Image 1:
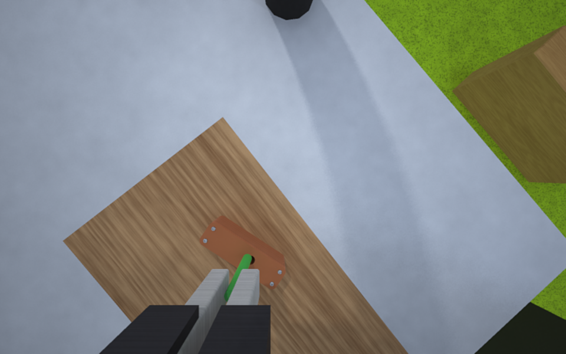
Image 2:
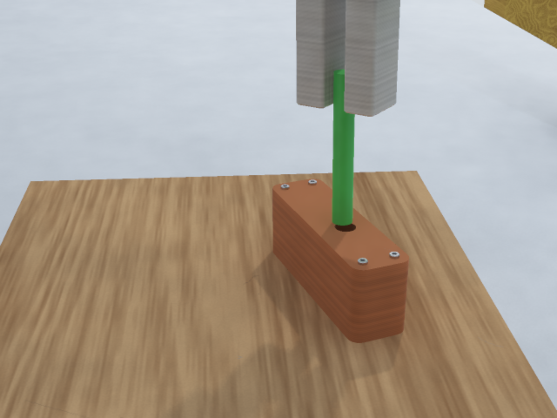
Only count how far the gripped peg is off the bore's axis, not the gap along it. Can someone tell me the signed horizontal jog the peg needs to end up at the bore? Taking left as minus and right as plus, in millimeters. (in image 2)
+1 mm
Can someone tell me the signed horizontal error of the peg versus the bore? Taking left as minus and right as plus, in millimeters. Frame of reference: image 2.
-1 mm
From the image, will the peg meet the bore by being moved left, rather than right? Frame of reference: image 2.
No
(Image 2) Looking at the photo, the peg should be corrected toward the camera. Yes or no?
Yes
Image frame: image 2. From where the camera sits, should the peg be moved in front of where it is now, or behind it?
in front
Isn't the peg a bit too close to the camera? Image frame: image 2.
No
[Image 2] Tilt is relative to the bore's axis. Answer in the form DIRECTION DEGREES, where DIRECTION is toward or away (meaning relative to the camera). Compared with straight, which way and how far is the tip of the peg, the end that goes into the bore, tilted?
toward 2
